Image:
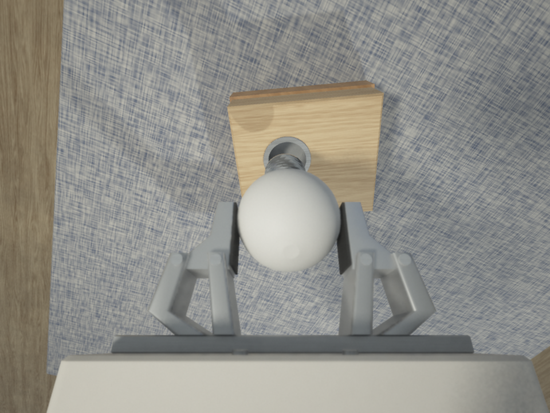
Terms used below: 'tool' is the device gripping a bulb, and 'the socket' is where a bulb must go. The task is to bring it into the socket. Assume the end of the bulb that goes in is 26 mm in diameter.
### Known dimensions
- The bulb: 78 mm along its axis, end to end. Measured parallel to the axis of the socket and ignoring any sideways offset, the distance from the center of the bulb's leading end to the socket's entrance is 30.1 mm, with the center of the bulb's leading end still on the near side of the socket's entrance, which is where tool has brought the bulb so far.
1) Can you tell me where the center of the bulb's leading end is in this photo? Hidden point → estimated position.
(284, 172)
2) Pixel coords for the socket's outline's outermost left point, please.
(268, 162)
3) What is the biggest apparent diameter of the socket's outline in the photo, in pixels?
38
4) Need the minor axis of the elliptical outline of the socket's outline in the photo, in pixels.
36
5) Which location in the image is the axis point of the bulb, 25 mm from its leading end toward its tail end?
(286, 190)
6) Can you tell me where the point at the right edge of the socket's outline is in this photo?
(306, 158)
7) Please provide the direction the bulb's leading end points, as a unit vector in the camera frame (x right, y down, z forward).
[0.00, -0.50, 0.87]
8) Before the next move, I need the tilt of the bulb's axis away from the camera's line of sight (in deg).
23.1
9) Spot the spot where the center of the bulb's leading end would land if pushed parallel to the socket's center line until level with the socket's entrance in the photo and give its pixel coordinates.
(283, 155)
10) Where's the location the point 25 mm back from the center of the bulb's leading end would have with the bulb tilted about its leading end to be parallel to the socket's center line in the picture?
(286, 190)
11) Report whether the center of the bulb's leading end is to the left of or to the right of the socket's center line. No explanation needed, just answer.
left
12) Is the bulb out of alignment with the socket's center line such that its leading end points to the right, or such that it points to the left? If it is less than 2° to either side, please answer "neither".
neither
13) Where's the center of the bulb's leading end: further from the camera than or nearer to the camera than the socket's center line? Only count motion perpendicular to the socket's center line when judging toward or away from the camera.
nearer
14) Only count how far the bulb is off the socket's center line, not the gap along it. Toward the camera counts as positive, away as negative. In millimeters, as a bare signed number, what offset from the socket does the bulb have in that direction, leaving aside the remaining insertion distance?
4
